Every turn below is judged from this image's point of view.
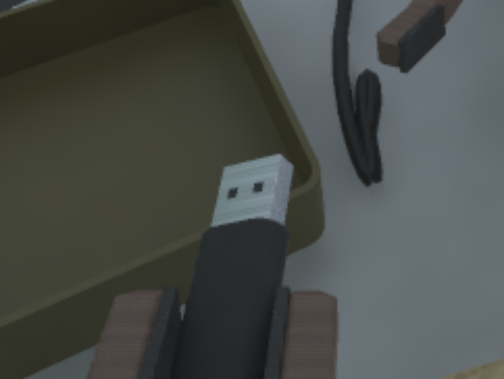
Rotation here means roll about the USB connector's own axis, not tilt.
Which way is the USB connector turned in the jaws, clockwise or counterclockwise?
Counterclockwise
